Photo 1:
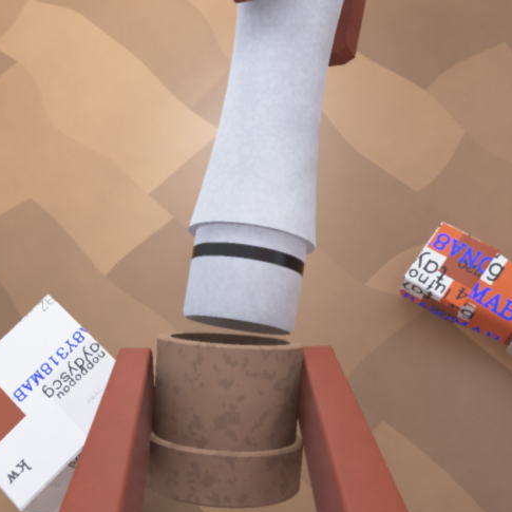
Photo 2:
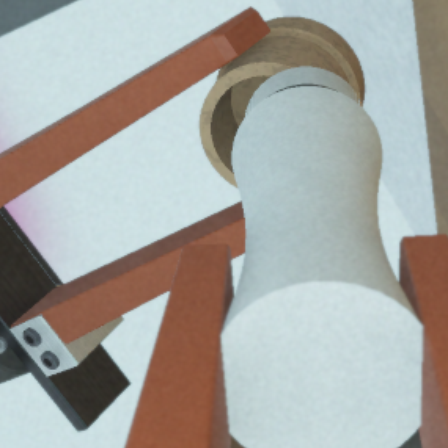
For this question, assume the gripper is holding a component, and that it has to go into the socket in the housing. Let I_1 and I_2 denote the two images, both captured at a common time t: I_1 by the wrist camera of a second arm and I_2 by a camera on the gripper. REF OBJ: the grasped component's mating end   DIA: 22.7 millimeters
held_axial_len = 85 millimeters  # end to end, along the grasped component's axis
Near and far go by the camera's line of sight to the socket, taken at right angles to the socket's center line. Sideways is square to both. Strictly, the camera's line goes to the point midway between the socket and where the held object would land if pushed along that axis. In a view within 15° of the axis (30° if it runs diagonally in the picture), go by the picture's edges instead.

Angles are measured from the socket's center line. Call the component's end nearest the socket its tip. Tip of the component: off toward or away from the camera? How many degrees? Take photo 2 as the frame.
Away, 5.1°

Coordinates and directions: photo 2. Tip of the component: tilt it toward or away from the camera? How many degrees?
Toward, 5.1°

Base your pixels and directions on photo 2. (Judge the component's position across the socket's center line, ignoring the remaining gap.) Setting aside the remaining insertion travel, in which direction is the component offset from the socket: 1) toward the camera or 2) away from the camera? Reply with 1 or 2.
1

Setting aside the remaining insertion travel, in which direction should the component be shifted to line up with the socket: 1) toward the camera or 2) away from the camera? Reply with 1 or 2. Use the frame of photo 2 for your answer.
2

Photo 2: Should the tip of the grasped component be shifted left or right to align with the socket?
Left

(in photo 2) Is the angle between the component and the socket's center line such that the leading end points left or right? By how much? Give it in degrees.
Left, 9.5 deg

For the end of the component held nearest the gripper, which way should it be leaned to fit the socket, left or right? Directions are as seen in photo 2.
left

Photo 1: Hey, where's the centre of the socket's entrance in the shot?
[230, 338]

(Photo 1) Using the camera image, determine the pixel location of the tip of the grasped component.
[237, 325]

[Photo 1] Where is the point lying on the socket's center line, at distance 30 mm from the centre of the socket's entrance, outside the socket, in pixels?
[240, 177]

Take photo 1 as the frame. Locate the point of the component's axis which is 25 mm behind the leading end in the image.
[257, 203]

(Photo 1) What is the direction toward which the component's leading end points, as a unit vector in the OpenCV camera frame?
[-0.16, 0.99, -0.01]

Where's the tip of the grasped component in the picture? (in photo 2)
[304, 123]

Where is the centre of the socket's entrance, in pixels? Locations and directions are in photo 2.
[268, 133]

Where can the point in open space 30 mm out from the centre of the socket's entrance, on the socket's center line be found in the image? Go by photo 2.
[234, 197]

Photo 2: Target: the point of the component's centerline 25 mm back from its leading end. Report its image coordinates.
[308, 175]

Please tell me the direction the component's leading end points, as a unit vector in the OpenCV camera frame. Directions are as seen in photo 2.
[0.00, -0.48, 0.88]

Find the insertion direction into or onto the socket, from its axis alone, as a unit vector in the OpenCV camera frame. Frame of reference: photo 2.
[0.18, -0.48, 0.86]

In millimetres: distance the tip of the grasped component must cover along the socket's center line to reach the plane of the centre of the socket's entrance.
2.2 mm

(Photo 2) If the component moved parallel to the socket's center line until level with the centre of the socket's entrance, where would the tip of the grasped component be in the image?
[306, 119]

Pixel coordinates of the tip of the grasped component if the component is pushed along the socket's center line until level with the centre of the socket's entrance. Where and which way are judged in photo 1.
[236, 336]

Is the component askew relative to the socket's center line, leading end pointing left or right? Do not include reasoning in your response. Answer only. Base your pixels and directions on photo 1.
Left

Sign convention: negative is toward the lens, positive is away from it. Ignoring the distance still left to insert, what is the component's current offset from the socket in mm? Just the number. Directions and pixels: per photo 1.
7.9
